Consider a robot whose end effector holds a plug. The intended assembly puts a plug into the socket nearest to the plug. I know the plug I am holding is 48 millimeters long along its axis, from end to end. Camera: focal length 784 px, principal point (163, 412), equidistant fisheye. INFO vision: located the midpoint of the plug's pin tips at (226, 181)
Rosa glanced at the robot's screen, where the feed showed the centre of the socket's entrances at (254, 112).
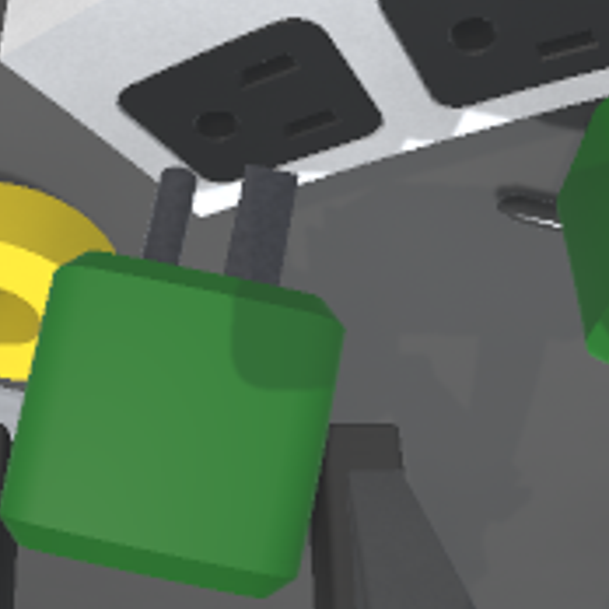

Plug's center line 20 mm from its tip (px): (194, 334)
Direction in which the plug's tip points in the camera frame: [0.21, -0.97, 0.10]
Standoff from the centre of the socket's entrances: 11.6 mm
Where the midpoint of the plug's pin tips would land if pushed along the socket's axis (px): (222, 111)
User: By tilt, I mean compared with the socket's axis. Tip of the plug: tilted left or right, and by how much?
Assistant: Right by 13.3°
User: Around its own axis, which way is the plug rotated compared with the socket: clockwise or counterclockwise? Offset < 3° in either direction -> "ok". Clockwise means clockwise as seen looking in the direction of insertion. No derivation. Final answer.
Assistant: Clockwise
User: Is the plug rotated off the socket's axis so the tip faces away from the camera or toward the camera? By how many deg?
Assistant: 10.1° toward
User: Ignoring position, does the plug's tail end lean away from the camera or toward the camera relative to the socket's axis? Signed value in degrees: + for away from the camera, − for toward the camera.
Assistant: 10.1
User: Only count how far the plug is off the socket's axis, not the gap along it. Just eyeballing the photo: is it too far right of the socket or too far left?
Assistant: It's too far left.
